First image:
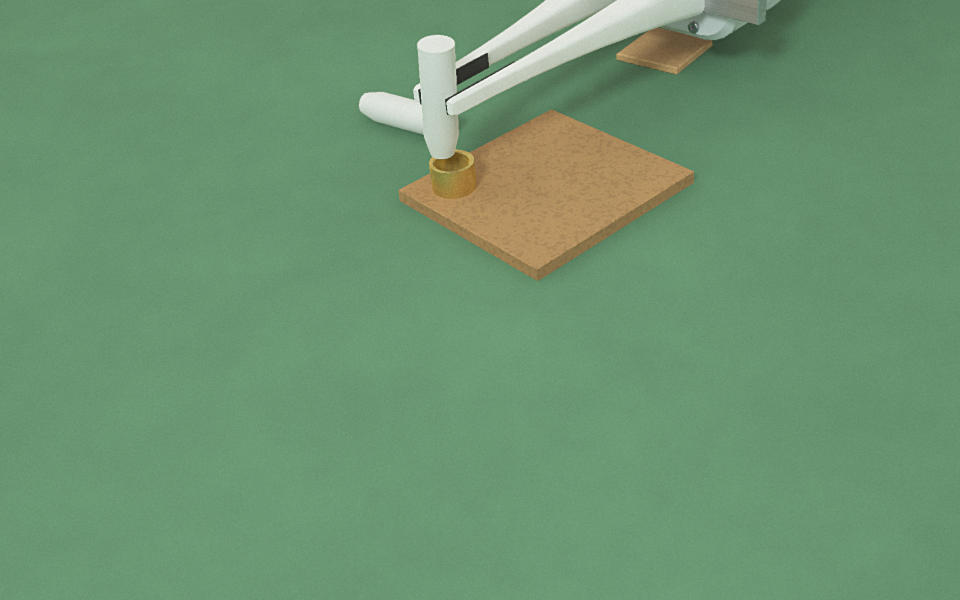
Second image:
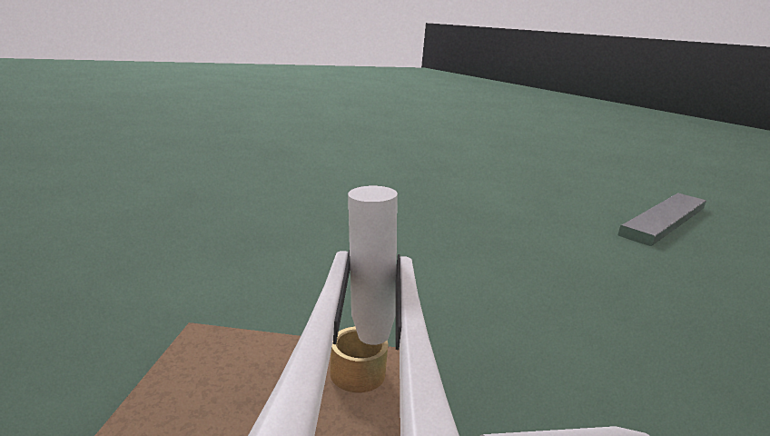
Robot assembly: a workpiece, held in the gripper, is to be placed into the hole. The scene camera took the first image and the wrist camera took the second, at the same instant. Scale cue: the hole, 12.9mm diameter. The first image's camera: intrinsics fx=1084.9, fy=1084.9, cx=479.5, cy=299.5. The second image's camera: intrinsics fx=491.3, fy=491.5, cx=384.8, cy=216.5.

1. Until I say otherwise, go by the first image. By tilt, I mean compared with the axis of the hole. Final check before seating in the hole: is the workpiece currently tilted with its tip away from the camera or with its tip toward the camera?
It is tilted with its tip 3° away from the camera.

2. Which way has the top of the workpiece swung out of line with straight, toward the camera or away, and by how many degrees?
Toward the camera, 3°

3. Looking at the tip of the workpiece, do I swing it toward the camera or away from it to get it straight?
Toward

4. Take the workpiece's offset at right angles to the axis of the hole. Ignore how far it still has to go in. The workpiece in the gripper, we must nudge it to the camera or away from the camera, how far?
To the camera, 3 mm.

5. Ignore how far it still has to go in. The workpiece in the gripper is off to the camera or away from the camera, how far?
Away from the camera, 3 mm.

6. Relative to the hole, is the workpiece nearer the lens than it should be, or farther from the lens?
Farther

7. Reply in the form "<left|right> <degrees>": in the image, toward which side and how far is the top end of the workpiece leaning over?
right 3

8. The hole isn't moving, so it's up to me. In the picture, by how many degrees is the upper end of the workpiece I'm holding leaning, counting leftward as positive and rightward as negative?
-3°

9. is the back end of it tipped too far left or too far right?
right

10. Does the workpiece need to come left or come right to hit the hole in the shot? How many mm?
Right, 3 mm
